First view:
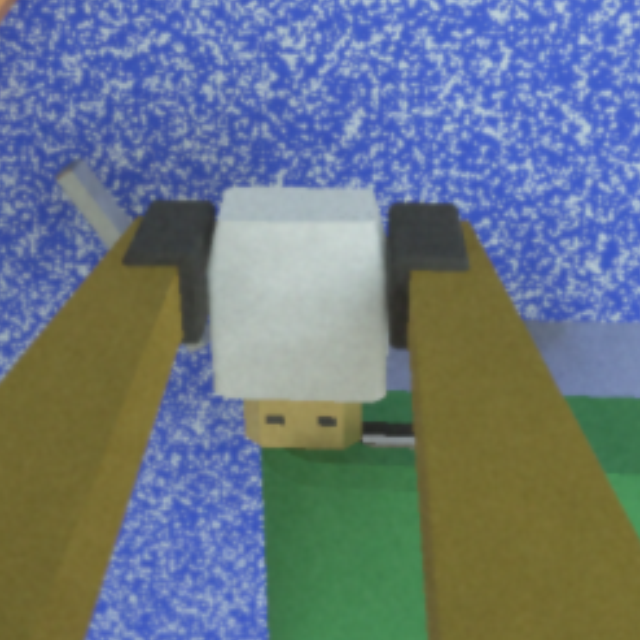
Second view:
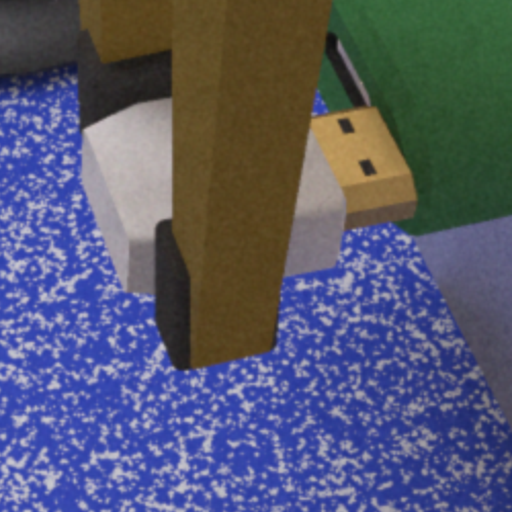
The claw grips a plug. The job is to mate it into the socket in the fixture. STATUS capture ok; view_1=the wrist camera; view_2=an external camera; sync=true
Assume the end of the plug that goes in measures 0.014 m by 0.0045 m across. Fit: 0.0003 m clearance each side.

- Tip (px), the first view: (302, 437)
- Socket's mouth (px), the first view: (409, 435)
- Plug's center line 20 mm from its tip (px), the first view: (299, 295)
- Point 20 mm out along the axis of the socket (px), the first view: (414, 290)
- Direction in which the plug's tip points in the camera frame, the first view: [0.04, 0.90, 0.44]
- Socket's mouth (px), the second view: (349, 79)
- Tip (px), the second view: (392, 154)
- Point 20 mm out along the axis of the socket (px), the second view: (173, 116)
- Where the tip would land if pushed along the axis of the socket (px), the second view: (394, 153)
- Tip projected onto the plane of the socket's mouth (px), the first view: (302, 439)
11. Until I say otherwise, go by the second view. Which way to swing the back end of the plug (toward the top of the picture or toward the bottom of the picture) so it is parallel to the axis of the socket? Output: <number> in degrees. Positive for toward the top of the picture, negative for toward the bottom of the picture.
-1
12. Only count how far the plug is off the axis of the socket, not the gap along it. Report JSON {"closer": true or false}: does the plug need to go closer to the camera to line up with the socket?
{"closer": false}
